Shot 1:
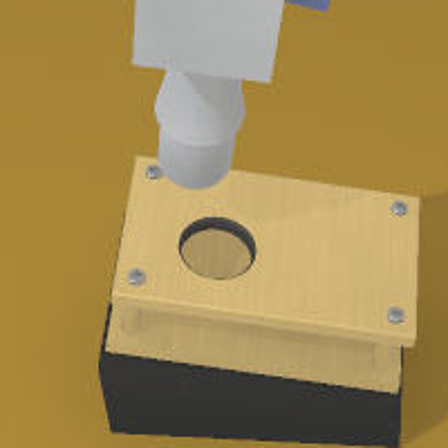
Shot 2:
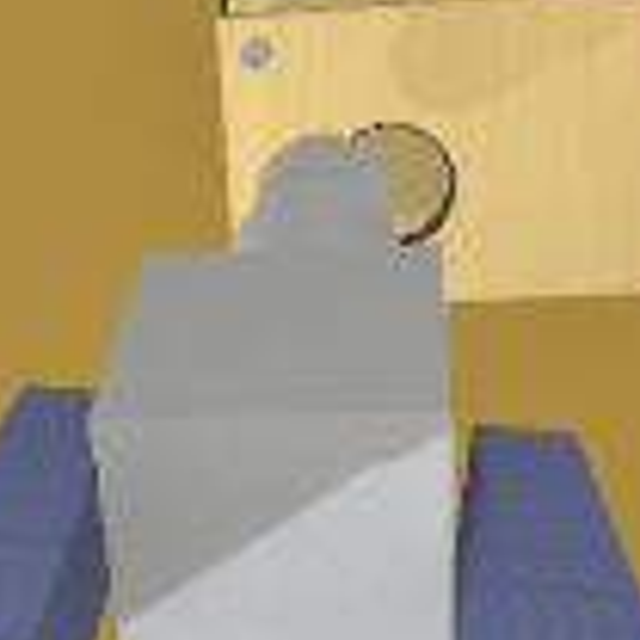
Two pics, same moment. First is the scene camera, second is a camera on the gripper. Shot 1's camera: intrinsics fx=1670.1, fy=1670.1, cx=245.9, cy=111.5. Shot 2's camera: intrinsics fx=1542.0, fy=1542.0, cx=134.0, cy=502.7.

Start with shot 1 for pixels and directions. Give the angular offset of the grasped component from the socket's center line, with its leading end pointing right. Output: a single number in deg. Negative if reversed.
1.3

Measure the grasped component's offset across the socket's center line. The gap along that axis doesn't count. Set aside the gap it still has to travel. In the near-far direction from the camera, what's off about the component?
It's too far from the camera.

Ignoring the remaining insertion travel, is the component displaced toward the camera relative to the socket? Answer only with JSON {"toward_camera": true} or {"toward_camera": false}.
{"toward_camera": false}

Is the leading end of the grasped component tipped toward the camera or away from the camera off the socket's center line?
Away

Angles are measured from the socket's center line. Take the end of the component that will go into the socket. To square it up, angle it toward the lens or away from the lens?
Toward the lens
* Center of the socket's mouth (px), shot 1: (217, 247)
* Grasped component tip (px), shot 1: (194, 159)
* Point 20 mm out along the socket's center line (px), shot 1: (226, 199)
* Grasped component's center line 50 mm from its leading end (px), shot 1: (208, 35)
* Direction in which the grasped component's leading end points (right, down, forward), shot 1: [-0.09, 0.58, 0.81]
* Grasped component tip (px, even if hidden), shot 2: (323, 195)
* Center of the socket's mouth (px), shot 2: (389, 188)
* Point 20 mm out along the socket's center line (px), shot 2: (391, 226)
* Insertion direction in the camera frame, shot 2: [0.13, -0.45, 0.88]
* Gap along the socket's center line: 25.4 mm
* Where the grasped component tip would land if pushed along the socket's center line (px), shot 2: (327, 150)
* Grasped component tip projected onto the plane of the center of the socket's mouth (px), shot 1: (184, 222)

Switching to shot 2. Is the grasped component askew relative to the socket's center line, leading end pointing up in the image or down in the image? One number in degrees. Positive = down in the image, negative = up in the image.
-6.3

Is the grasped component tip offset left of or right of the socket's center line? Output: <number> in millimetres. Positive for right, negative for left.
-9.8

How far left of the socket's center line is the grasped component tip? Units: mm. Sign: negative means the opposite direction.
9.8
